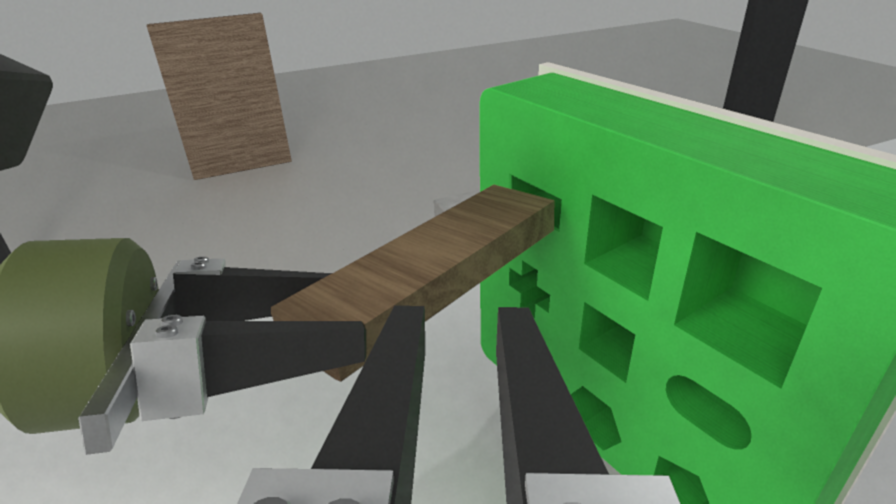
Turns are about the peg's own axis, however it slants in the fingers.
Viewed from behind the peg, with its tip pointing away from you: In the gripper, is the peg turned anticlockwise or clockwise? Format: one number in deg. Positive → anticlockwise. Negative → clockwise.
-14
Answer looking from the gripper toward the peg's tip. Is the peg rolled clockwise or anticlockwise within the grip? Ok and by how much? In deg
14° clockwise
